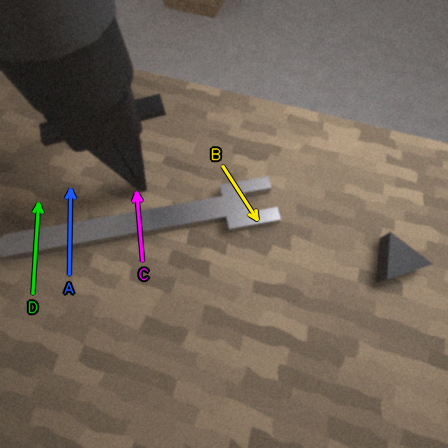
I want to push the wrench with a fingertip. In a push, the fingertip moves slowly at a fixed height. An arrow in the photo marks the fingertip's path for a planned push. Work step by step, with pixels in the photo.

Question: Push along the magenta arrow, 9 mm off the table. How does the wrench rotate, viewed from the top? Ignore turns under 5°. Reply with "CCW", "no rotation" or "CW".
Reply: Center of mass: (155, 221)
Path: (142, 260) to (136, 193)
Looking along the push, its line passes 16 mm left of the center of mass.
Pushing on the left turns it clockwise.
Answer: CW
